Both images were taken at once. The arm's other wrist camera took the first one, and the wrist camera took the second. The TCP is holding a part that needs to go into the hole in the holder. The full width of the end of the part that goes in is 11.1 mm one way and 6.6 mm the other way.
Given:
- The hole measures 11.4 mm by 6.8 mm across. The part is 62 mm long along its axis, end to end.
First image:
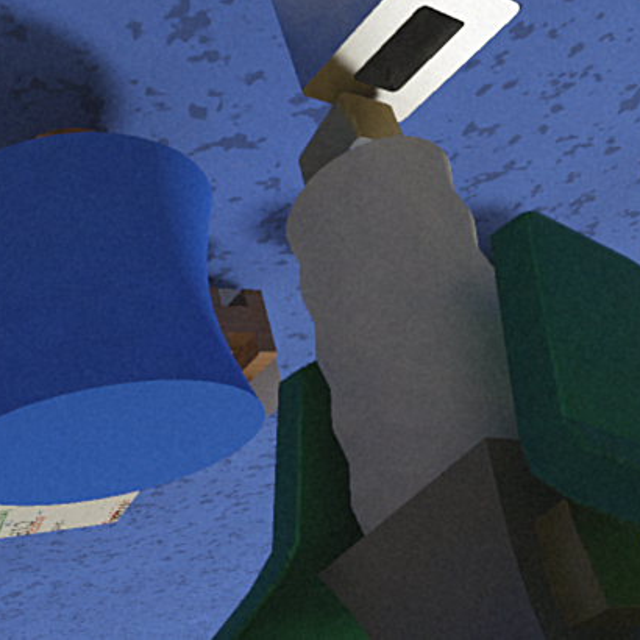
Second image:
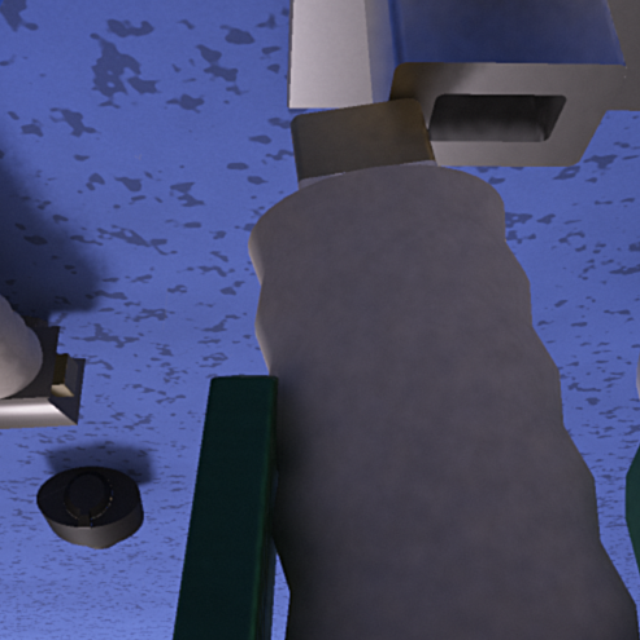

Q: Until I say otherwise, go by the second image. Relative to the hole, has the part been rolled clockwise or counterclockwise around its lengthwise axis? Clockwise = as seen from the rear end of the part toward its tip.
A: Counterclockwise

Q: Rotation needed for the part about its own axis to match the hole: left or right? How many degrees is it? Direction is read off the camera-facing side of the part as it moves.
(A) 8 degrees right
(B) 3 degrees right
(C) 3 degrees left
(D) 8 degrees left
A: A

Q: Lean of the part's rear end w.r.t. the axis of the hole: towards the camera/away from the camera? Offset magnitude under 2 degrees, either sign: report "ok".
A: Towards

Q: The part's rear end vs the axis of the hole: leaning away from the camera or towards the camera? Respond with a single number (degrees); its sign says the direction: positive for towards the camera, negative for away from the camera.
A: 6

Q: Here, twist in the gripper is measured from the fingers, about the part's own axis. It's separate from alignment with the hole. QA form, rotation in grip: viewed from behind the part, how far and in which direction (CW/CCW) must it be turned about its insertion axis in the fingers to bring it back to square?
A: 6° CW

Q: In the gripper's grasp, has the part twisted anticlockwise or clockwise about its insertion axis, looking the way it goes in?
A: Anticlockwise

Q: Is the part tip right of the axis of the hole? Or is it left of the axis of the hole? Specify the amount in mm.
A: Left, 12 mm

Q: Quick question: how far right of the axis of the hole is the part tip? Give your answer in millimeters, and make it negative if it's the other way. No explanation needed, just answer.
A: -12

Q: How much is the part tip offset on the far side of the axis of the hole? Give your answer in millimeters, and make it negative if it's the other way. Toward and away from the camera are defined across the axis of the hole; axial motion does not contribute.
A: -2

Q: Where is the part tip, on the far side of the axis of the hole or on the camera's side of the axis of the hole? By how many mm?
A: Camera's side, 2 mm

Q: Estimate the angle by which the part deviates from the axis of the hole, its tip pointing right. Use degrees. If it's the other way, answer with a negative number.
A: -6

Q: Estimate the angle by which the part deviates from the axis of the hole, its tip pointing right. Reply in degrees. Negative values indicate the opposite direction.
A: -6
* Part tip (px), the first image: [343, 132]
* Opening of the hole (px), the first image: [408, 51]
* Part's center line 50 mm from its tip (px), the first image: [494, 592]
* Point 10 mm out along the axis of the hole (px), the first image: [440, 125]
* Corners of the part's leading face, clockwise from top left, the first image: [342, 90], [391, 104], [344, 169], [297, 159]
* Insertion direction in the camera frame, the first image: [-0.24, -0.82, 0.52]
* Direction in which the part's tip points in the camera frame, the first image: [-0.18, -0.75, 0.64]
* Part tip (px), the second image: [356, 131]
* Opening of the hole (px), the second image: [494, 118]
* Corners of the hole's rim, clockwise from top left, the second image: [436, 93], [569, 95], [547, 142], [424, 141]
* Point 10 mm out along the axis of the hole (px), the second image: [511, 216]
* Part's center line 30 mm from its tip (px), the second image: [423, 462]
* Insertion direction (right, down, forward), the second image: [-0.03, -0.84, 0.54]
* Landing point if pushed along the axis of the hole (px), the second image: [355, 122]
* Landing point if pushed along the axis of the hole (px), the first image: [340, 125]
